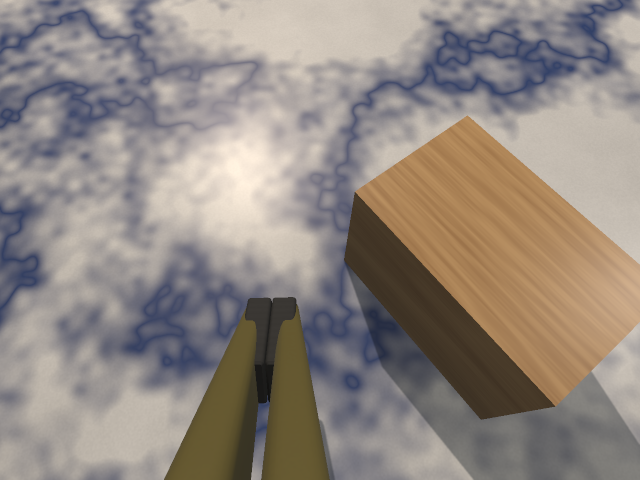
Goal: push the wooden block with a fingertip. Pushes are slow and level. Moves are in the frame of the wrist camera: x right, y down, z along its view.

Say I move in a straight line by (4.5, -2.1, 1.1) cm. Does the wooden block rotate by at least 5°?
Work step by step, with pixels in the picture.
The push goes from (273, 316) to (432, 235).
In the picture, it goes mostly right.
The center of mass is at (474, 272). Projected to the push's height, it's at (481, 264).
The push's line passes above the center of mass.
Pushing right, above the center of mass, turns it clockwise.
Answer: Yes.
